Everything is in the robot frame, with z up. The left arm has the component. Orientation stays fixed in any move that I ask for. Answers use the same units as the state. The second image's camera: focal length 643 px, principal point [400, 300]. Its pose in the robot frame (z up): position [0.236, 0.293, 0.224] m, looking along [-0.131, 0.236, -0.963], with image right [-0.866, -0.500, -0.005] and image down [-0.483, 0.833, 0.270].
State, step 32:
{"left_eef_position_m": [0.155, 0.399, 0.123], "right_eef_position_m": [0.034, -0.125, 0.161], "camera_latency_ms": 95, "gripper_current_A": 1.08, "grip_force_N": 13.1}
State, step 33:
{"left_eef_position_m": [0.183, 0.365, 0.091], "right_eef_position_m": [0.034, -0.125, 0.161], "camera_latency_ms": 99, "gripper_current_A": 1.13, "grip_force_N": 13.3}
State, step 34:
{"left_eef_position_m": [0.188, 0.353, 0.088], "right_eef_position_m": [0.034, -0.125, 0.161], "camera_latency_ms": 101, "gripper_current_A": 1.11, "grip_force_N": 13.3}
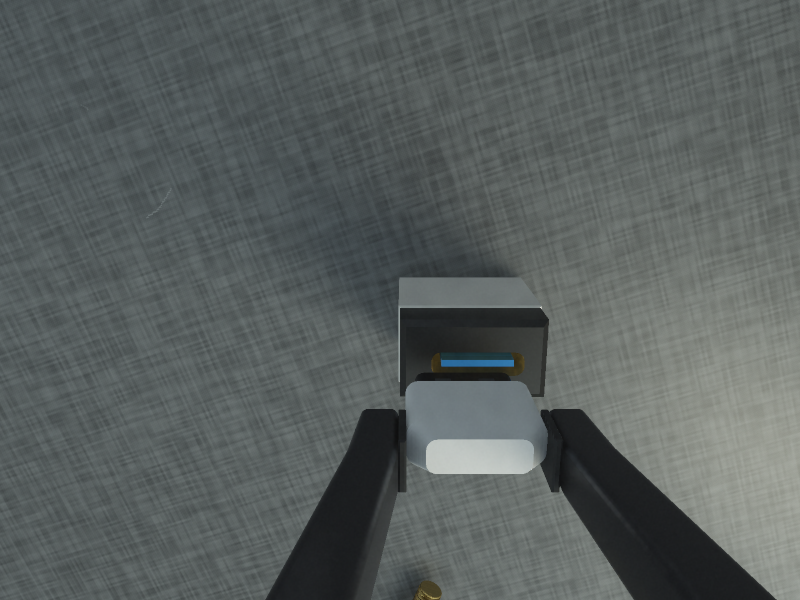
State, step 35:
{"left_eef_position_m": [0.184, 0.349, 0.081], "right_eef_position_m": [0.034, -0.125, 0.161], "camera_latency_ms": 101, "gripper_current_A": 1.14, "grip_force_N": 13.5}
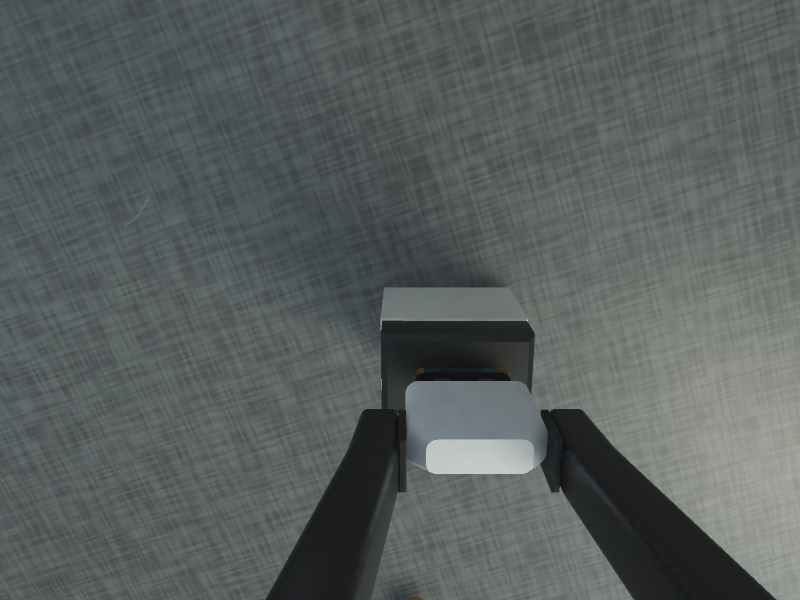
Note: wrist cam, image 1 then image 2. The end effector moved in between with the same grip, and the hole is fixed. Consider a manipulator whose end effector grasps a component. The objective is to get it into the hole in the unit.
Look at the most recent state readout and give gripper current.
1.14 A
